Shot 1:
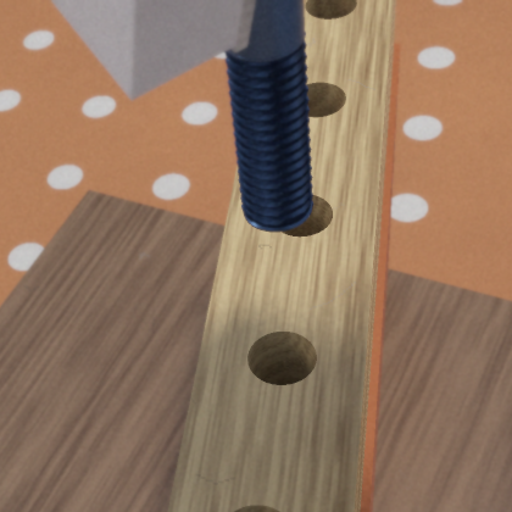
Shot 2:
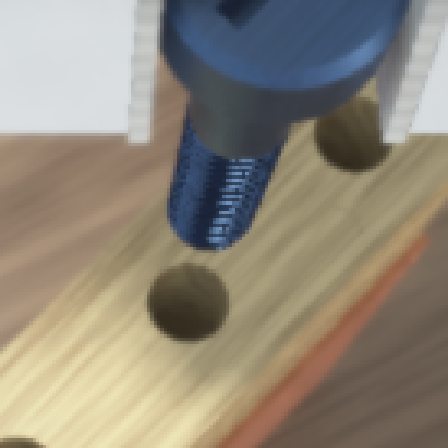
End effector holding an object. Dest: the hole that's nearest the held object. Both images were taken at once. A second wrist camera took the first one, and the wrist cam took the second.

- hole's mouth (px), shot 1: (281, 357)
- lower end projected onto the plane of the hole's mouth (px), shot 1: (286, 356)
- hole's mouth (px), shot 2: (188, 302)

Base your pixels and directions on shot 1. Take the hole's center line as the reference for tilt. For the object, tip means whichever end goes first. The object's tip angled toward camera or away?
toward

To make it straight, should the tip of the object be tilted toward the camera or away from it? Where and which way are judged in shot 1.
The tip should be tilted 1.9° away from the camera.
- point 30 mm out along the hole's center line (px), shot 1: (270, 189)
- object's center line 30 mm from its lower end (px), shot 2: (255, 63)
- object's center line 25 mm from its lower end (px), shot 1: (262, 12)

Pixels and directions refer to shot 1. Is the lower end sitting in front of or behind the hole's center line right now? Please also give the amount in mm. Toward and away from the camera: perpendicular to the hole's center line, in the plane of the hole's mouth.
behind, 0.2 mm

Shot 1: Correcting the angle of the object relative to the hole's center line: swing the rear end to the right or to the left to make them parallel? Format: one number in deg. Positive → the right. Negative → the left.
0.7
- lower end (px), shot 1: (277, 210)
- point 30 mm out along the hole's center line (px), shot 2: (221, 199)
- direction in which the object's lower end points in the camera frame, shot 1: [0.18, 0.66, 0.73]
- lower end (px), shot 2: (210, 211)
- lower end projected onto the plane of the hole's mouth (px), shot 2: (182, 301)
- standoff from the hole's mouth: 26.6 mm

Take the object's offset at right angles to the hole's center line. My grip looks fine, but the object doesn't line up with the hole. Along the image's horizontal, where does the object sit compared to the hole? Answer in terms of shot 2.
To the left of it.

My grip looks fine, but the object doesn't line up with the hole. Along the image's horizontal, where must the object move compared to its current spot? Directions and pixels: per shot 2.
To the right of it.
